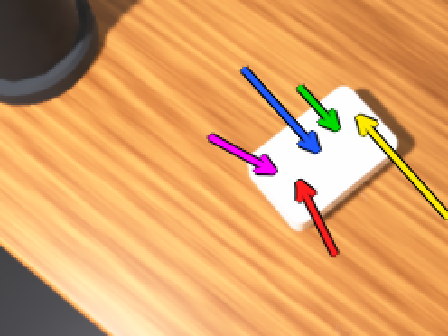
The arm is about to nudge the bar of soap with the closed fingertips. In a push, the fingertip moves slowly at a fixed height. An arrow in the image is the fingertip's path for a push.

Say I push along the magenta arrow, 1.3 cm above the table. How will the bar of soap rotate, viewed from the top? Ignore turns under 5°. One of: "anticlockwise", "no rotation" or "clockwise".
anticlockwise

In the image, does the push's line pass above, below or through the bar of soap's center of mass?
Below it

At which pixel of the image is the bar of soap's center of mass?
(322, 158)

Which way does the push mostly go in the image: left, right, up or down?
right

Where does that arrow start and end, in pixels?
From (211, 137) to (273, 170)
